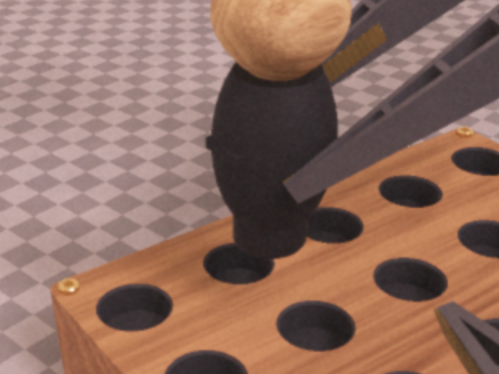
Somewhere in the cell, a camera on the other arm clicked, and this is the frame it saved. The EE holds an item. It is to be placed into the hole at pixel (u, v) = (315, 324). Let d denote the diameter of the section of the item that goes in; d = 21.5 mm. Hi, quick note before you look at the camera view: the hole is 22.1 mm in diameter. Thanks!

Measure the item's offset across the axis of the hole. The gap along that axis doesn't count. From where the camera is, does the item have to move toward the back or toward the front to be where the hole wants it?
front
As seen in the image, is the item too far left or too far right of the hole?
Too far left
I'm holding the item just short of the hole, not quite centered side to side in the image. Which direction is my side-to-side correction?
Rightward.
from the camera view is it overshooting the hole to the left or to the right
to the left
